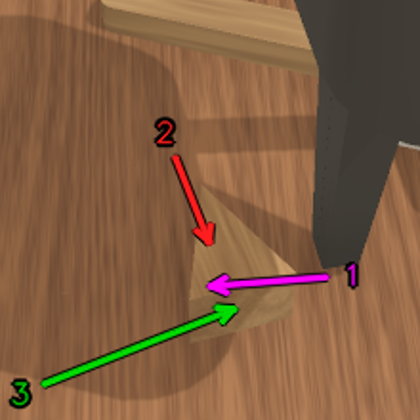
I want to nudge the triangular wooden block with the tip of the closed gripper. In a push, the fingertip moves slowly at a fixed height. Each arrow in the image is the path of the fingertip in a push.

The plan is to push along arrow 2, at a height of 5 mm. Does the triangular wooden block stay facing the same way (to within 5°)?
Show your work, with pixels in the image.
The push goes from (175, 157) to (209, 242).
In the image, it goes mostly down.
The center of mass is at (228, 274). Projected to the push's height, it's at (227, 286).
The push's line passes through the center of mass.
Pushing down, through the center of mass, slides it with almost no turn.
Answer: Yes
